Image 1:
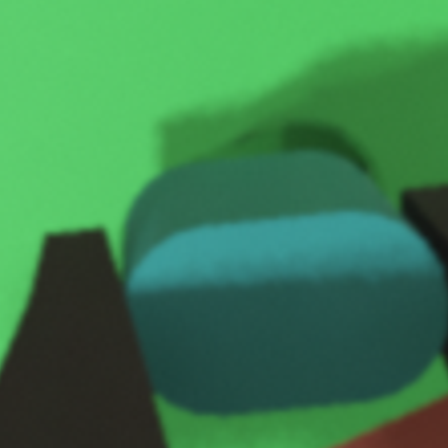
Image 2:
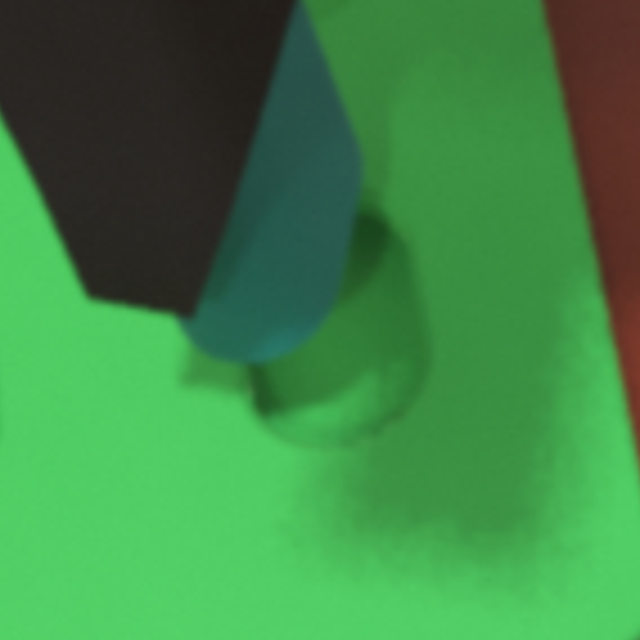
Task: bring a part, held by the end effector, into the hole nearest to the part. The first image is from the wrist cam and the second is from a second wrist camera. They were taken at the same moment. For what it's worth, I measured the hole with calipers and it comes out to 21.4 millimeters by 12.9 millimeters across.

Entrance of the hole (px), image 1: (252,227)
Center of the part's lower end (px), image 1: (254,233)
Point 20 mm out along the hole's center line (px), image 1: (279,287)
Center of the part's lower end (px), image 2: (269,234)
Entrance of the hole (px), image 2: (326,312)
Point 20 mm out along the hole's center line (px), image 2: (271,143)
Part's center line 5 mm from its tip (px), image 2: (249,192)
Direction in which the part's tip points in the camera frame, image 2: [0.33, 0.32, 0.89]
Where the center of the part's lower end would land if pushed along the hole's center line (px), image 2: (298,319)
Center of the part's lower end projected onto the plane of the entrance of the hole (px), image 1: (242,204)
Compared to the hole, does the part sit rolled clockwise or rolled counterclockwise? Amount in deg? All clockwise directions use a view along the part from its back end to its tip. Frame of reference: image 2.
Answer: 18.7° clockwise
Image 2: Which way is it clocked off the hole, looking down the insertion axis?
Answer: Clockwise
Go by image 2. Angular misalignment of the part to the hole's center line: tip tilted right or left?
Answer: Right
